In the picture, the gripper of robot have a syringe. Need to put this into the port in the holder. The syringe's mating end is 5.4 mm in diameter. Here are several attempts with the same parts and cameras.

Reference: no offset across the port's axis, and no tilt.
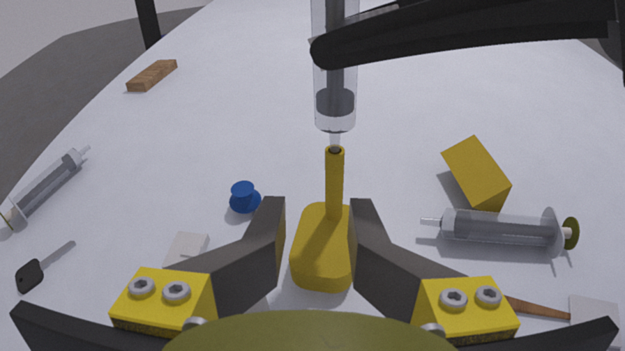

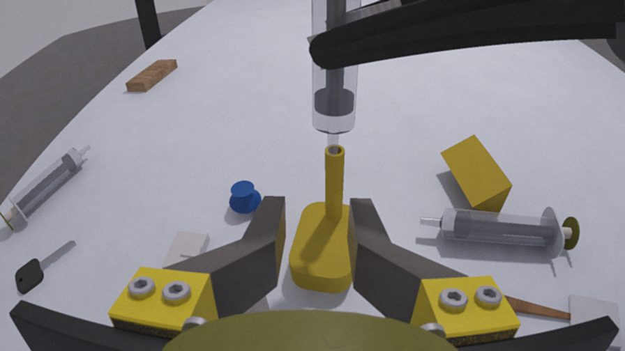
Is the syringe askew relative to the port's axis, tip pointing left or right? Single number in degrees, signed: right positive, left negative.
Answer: -1

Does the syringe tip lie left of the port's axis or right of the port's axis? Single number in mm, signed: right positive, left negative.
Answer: -1.0
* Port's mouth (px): (334, 150)
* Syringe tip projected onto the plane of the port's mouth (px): (332, 157)

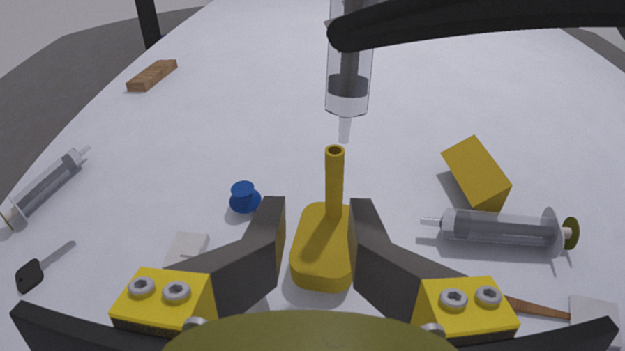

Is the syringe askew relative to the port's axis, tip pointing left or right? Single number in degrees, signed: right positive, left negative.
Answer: -3

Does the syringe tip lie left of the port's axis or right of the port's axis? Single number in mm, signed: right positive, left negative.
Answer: 3.7
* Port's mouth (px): (334, 150)
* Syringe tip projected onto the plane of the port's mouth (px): (342, 159)

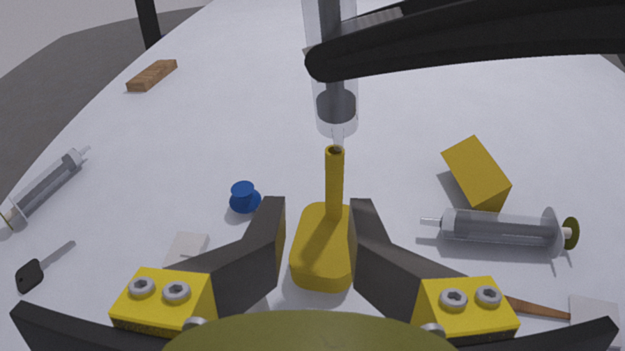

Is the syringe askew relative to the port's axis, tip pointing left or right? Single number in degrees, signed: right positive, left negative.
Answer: 3

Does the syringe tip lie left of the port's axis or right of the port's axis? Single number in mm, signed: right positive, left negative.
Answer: 1.9
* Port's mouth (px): (334, 150)
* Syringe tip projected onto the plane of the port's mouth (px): (338, 150)

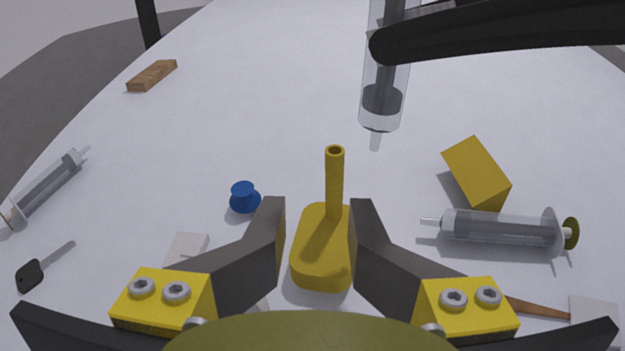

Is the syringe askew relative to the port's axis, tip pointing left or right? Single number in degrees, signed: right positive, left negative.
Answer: -3

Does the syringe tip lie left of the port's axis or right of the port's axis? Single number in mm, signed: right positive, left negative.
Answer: 17.8
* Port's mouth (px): (334, 150)
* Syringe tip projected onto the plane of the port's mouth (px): (373, 157)
